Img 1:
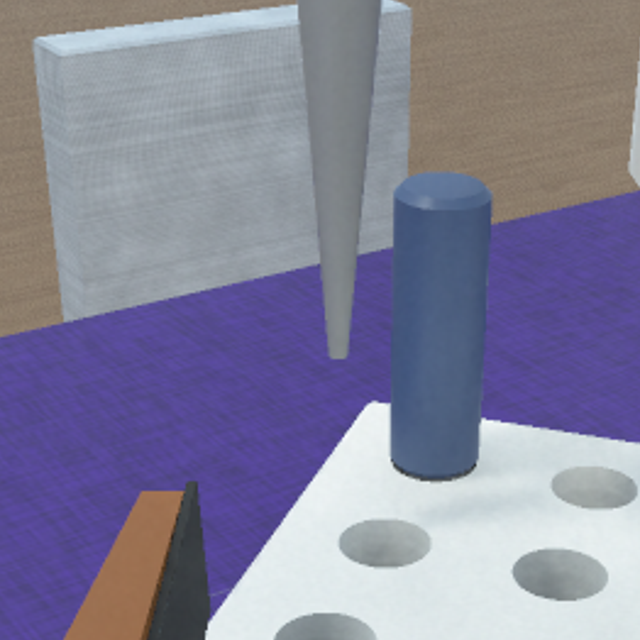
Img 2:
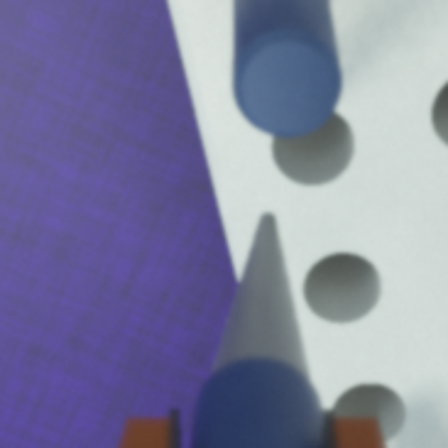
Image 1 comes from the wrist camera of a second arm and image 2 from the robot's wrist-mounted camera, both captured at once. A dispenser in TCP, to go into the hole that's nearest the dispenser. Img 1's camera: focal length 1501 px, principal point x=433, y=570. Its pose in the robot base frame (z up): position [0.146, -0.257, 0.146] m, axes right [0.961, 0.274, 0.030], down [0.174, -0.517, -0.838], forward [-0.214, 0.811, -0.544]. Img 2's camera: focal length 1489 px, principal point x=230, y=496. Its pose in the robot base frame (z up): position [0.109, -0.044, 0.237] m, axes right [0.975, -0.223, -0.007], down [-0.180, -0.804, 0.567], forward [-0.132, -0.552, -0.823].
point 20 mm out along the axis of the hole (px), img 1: x=387, y=386
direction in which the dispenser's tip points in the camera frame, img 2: [0.04, -0.51, 0.86]
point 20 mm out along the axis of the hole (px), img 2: x=319, y=210
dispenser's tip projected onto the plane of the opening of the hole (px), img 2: x=265, y=148
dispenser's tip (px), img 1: x=338, y=355
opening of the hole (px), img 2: x=313, y=146
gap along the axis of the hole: 22 mm
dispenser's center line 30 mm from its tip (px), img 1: x=339, y=70
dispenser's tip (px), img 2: x=267, y=219
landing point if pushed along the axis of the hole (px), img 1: x=338, y=529
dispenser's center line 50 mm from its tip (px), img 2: x=258, y=421

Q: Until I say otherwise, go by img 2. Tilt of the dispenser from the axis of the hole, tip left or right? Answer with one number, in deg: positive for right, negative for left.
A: 1

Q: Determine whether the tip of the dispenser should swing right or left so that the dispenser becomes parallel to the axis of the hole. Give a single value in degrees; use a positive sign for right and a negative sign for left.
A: -1

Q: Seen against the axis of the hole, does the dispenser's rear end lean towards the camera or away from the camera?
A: towards

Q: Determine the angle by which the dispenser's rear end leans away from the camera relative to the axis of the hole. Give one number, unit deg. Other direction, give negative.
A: -4
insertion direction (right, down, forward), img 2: [0.01, -0.57, 0.82]
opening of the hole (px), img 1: x=385, y=542

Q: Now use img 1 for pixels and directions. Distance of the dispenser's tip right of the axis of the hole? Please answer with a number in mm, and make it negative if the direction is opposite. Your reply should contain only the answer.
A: -5

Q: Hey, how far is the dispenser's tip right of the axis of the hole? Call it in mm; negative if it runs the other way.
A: -5
